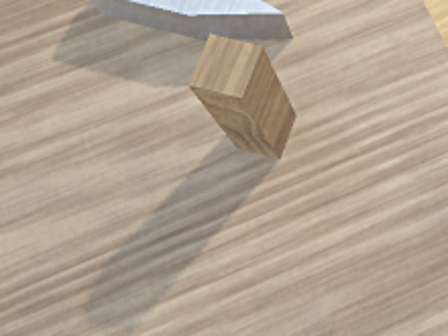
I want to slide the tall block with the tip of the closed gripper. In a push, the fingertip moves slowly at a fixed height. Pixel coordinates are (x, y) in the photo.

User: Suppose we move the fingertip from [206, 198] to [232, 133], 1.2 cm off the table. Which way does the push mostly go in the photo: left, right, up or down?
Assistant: up

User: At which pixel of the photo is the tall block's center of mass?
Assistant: [248, 102]

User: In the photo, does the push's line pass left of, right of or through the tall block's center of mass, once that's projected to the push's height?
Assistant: Left of it

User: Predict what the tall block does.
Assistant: It slides, and turns clockwise by about 10° (seen from above).
